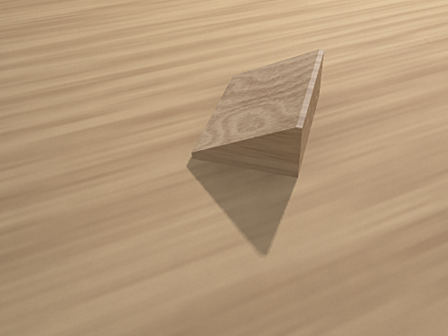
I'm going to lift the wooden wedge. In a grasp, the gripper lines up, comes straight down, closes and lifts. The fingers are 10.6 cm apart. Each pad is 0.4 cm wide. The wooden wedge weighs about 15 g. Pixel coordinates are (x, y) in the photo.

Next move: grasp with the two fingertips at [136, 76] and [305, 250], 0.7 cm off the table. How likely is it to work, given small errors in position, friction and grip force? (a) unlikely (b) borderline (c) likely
a
